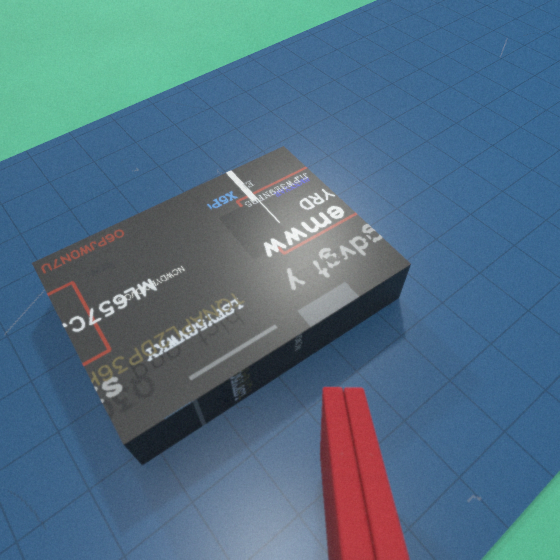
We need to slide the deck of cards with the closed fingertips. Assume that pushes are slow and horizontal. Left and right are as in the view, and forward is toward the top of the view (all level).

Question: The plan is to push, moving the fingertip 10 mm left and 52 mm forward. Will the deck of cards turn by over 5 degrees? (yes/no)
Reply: yes

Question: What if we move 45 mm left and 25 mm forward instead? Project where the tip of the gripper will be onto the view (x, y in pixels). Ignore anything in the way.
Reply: [176, 336]

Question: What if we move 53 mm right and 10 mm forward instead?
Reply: [536, 382]
